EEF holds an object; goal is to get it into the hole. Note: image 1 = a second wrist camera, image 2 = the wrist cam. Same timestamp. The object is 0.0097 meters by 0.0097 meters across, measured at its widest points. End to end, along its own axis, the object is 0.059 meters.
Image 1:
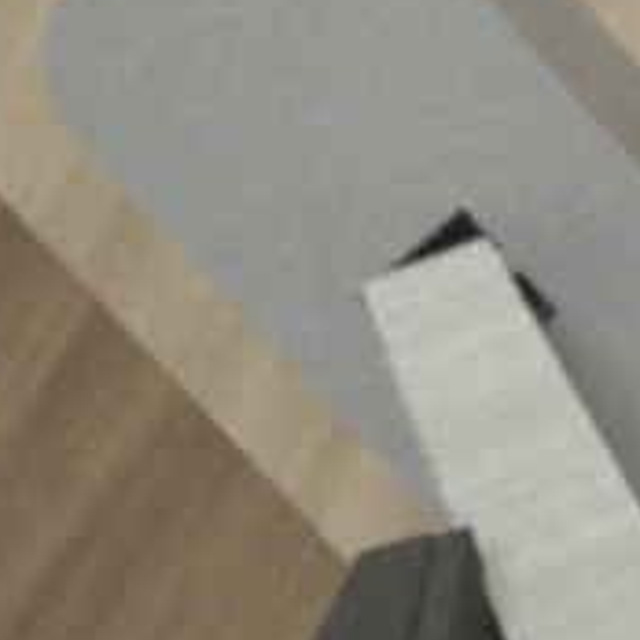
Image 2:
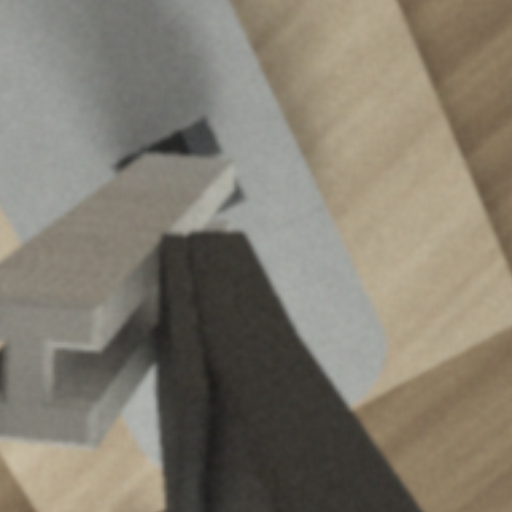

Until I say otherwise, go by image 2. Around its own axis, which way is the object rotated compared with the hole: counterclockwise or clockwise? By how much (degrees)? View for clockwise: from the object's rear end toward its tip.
27° clockwise
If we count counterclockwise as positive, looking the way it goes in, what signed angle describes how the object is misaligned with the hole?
-27°
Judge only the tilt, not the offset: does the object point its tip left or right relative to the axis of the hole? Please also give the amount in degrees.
14° right
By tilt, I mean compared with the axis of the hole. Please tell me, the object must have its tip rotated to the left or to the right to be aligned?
To the left.
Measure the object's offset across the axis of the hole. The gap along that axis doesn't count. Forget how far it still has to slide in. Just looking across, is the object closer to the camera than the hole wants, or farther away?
farther away
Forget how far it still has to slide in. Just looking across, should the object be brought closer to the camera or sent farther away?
closer
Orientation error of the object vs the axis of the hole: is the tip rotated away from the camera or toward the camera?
away
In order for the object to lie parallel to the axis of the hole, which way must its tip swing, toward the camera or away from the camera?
toward
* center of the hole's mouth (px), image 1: (459, 307)
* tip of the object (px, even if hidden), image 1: (441, 311)
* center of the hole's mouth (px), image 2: (179, 181)
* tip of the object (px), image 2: (189, 200)
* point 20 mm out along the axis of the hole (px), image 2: (218, 279)
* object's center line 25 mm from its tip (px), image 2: (138, 253)
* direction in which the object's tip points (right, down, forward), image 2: [0.14, 0.00, 0.99]
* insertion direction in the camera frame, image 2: [-0.23, -0.30, 0.93]
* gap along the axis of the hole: 3.0 mm
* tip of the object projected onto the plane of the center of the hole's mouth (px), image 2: (183, 187)
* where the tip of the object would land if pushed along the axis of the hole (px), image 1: (450, 299)
